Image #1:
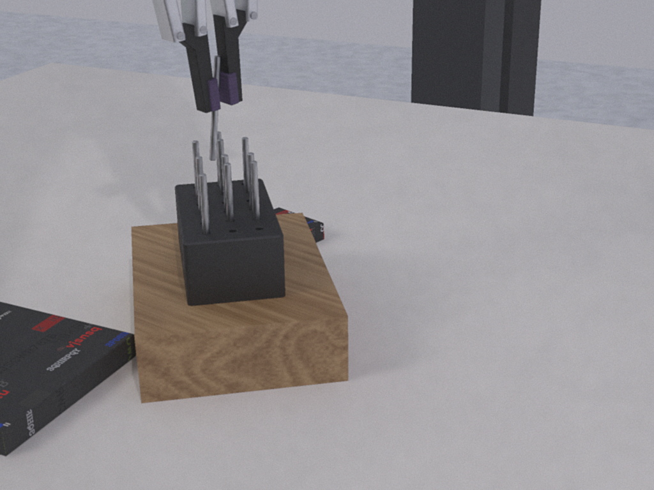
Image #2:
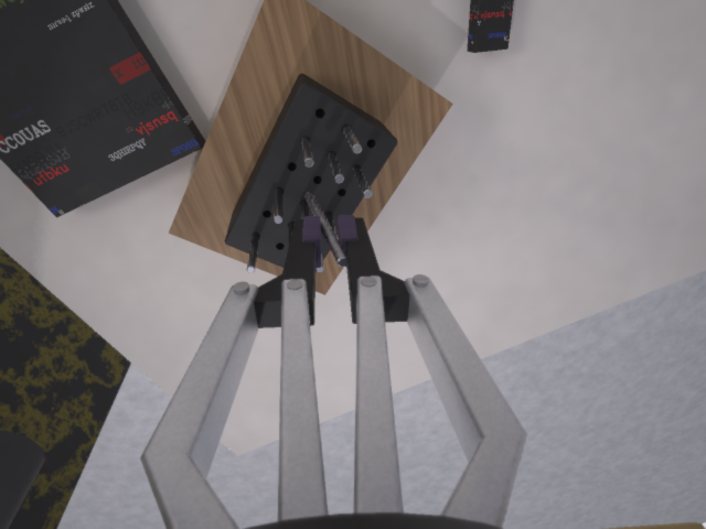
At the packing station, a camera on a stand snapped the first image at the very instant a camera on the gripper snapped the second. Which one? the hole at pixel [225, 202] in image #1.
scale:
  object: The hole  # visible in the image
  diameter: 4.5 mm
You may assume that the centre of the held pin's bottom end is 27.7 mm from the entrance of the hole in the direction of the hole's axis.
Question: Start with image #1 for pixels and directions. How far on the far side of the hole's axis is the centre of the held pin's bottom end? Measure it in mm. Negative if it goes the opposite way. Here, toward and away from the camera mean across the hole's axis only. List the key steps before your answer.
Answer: Image #1: tip at (212, 160), hole at (225, 202)
Image #2: tip at (309, 195), hole at (317, 180)
Let g be the gap along the axis, d the offset away from image #1's camera, and s the offset to the right in image #1
s ≈ -6.3 mm
In image #1 it looks 25.5 mm out along the axis: 0.93 g + 0.36 d = 25.5
In image #2 it looks 6.2 mm out along the axis: 0.35 g - 0.69 d + 0.64 s = 6.2
Solving: g = 27.7 mm, d = -0.8 mm
Final answer: -0.8
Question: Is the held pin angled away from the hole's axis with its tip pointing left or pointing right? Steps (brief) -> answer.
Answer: Tip at (212, 160)
50 mm back along its center line: (216, 76)
If it were straight, that would be at (207, 78)
The difference has a component of 9.3 px right
At about 1.74 px/mm, that's 9.3 / 1.74 = 5.3 mm
Its rear end leans asin(5.3 / 50) = 6° that way, so its tip points left
Final answer: left
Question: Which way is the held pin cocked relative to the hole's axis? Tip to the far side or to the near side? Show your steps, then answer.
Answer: If it were straight, the held pin would be seen about 71° from end-on
It's seen about 76° from end-on
Its rear end leans 76 - 71 = 5° to the far side, so its tip points to the near side
Final answer: near side
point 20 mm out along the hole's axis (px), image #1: (223, 171)
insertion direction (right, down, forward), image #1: [0.01, 0.92, 0.40]
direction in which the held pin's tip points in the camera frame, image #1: [-0.08, 0.95, 0.31]
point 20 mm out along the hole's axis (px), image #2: (320, 194)
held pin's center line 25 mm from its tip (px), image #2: (320, 217)
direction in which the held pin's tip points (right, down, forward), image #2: [-0.27, -0.51, 0.82]
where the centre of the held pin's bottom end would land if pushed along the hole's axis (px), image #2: (306, 175)
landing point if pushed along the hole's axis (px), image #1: (215, 203)
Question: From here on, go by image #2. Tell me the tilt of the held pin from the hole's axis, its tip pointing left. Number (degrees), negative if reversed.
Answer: +8
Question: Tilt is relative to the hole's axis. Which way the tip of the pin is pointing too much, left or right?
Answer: It points too much to the left.
